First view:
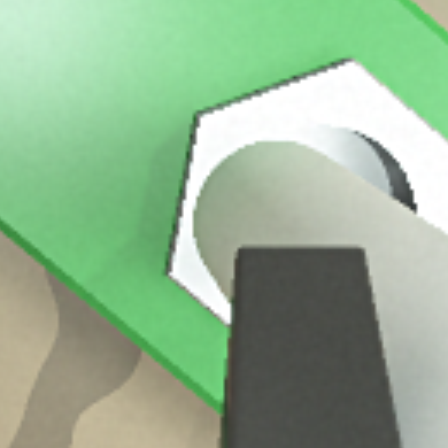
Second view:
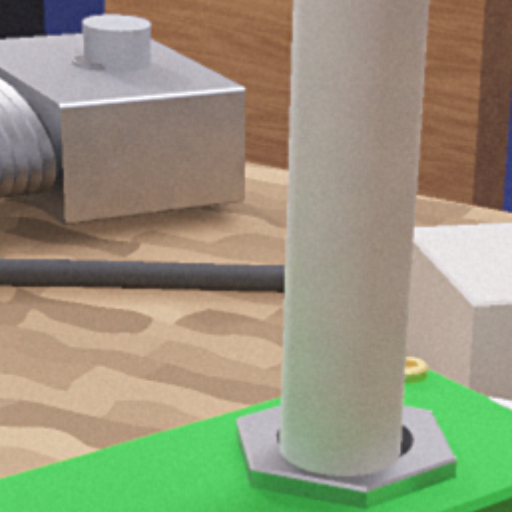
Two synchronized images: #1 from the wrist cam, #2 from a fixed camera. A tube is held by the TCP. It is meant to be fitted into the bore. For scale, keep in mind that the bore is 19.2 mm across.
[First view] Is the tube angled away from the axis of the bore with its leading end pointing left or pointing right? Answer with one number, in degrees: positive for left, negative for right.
0
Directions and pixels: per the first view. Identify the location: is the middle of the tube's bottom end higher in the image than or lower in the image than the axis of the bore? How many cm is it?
Lower, 0.01 cm
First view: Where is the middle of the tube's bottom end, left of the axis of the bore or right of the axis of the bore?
Left
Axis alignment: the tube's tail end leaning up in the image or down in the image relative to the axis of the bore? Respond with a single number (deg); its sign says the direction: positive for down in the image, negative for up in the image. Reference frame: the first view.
+1
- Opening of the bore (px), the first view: x=321, y=220
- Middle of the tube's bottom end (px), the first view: x=275, y=221
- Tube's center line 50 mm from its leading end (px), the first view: x=346, y=294
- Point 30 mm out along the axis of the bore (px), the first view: x=368, y=254
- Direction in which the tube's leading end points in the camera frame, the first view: [0.01, -0.18, 0.98]
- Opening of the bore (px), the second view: x=345, y=437
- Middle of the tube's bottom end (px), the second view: x=340, y=449
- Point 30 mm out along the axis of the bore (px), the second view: x=352, y=232
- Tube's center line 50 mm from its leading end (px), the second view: x=357, y=90
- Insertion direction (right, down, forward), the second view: [-0.08, 0.89, 0.45]
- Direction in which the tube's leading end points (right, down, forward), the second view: [-0.10, 0.88, 0.46]
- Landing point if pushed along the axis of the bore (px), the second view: x=340, y=451
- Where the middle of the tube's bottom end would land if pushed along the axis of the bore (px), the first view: x=274, y=221
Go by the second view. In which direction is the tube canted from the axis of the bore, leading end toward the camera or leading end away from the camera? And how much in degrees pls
0 degrees
